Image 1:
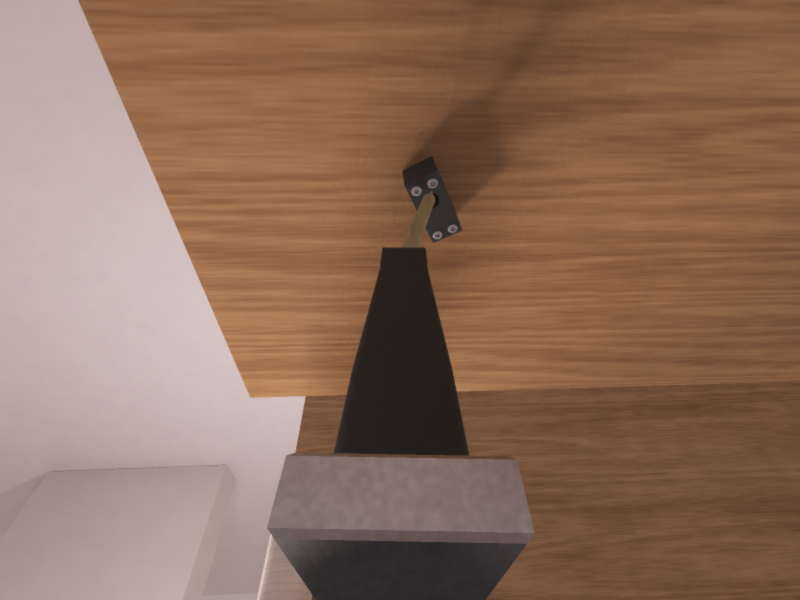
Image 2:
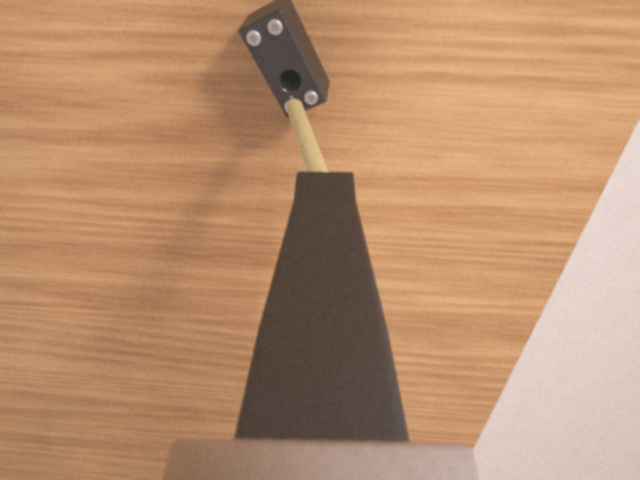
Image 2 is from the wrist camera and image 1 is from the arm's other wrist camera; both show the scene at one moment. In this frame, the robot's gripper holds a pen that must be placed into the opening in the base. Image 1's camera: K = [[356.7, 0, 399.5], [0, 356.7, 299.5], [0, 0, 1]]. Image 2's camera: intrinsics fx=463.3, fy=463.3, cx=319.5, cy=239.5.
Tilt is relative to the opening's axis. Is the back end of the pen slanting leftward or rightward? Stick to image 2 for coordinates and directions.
It slants rightward.
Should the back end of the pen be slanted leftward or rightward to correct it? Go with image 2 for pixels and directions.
It should be slanted leftward.
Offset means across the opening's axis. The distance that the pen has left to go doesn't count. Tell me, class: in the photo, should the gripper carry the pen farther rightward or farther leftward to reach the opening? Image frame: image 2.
It should carry it farther leftward.
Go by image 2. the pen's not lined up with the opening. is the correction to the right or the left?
to the left
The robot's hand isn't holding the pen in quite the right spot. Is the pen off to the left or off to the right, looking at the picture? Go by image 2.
It's off to the right.
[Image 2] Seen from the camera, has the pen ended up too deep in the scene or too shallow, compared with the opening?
Too deep
